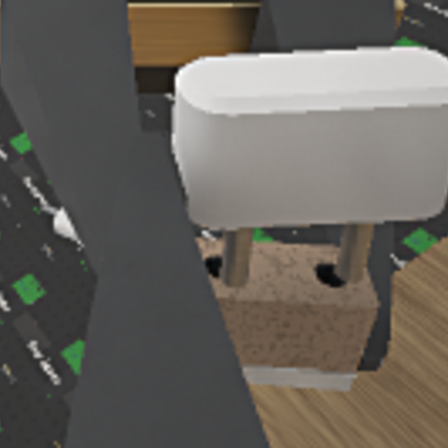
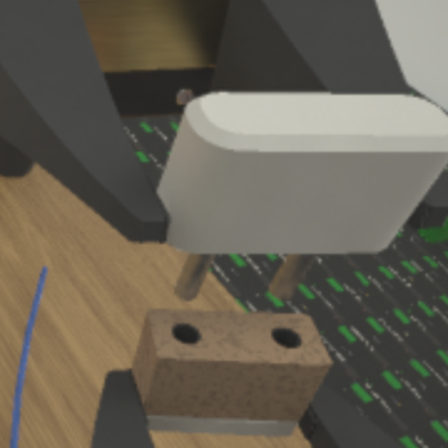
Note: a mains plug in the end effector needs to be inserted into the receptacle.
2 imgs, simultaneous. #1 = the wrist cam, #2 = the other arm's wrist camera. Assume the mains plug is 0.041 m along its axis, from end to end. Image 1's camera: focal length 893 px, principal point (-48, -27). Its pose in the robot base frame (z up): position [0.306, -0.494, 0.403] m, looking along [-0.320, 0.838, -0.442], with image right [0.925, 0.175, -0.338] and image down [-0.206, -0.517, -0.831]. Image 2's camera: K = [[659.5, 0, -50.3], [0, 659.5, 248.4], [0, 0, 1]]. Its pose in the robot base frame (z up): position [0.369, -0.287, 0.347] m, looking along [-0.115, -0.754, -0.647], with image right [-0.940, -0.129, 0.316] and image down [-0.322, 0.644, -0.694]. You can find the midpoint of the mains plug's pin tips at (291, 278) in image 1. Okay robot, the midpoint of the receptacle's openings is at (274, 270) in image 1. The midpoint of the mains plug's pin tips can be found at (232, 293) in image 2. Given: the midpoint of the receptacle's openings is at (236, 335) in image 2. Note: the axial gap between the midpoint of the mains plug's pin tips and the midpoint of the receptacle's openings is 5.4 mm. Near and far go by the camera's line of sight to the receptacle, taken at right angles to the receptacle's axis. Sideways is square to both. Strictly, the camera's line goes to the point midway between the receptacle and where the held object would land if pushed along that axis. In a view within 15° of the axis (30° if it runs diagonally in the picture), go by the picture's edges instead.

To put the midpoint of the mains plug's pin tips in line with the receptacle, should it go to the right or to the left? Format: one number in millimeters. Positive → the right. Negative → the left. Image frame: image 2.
3.4

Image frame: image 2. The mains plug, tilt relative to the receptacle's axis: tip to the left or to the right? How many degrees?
Left, 5 degrees

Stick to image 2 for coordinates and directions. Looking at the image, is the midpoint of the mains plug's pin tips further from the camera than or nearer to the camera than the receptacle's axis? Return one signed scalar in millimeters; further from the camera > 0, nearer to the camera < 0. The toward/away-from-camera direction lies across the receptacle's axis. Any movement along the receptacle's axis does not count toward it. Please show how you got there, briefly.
Image 2: tip at (232, 293), receptacle at (236, 335)
Image 1: tip at (291, 278), receptacle at (274, 270)
Let g be the gap along the axis, d the offset away from image 2's camera, and s the offset to the right in image 2
s ≈ -3.4 mm
In image 2 it looks 7.3 mm out along the axis: 0.73 g + 0.68 d + 0.01 s = 7.3
In image 1 it looks -0.3 mm out along the axis: 0.68 g - 0.73 d + 0.09 s = -0.3
Solving: g = 5.4 mm, d = 5.0 mm
Answer: 5.0

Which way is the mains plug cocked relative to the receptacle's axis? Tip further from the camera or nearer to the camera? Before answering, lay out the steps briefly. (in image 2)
If it were straight, the mains plug would be seen about 50° from end-on
It's seen about 47° from end-on
Its back end leans 50 - 47 = 3° nearer to the camera, so its tip points further from the camera
Answer: Further

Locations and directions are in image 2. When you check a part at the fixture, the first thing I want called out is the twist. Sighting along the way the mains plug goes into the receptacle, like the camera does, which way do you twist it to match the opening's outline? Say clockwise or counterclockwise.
clockwise

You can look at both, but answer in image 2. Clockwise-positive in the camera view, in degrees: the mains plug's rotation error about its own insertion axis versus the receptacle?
-6°
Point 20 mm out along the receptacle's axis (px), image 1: (295, 188)
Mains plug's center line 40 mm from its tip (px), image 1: (320, 78)
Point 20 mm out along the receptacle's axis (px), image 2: (268, 257)
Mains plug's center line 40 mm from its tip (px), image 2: (323, 120)
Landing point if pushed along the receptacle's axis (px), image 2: (224, 312)
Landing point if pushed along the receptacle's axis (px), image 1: (285, 299)

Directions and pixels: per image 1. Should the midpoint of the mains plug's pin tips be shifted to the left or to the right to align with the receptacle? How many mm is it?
Left, 2.8 mm

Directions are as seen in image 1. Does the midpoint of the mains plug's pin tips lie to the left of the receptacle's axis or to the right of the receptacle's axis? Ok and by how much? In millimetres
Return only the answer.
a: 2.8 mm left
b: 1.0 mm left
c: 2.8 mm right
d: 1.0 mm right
c
